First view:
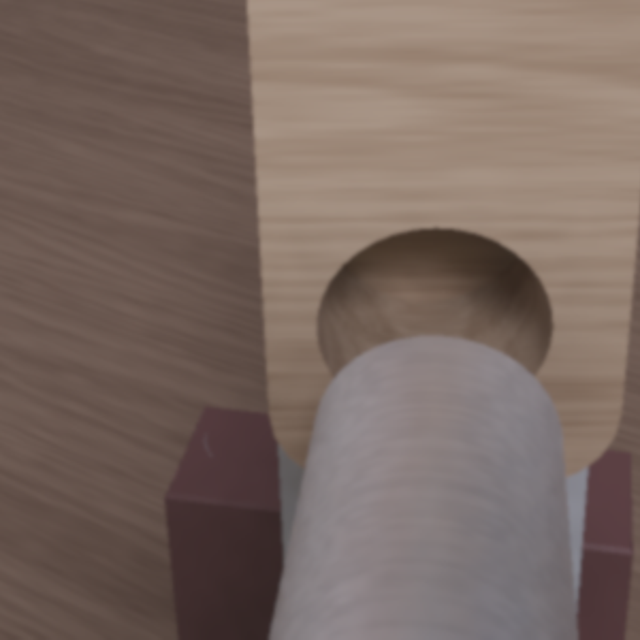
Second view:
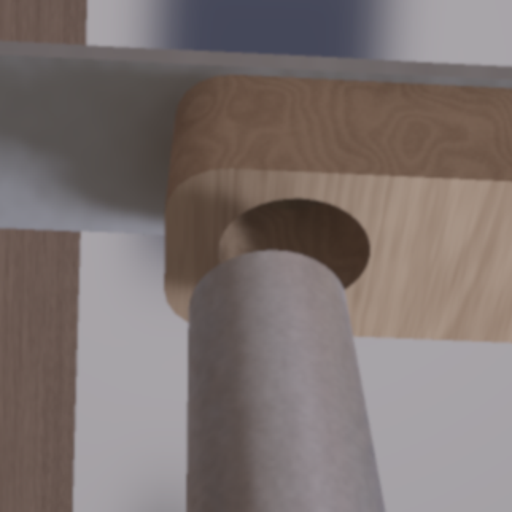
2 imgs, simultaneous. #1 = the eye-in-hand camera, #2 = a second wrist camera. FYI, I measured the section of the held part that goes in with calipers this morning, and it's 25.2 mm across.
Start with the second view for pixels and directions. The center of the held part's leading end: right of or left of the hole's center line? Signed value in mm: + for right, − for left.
-5
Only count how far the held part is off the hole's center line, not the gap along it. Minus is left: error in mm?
-5 mm
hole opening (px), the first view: [434, 329]
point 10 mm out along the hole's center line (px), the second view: [296, 299]
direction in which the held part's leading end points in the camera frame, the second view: [-0.05, -0.53, 0.85]
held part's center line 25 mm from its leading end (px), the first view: [426, 615]
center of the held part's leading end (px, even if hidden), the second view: [266, 301]
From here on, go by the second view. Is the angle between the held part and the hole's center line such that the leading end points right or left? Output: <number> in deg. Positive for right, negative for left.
-3
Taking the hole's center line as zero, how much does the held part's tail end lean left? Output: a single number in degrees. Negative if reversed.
-3
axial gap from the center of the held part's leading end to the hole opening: 11 mm
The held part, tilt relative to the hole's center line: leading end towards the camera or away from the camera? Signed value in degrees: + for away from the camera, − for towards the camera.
5
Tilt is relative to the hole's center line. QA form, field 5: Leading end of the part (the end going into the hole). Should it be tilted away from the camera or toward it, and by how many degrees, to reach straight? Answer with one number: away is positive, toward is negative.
-5°
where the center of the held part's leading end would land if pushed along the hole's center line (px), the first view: [434, 364]
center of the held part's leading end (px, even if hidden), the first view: [438, 429]
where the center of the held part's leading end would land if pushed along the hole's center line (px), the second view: [266, 252]
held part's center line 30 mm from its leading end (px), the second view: [280, 463]
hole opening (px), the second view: [294, 253]
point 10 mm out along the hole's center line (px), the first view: [438, 388]
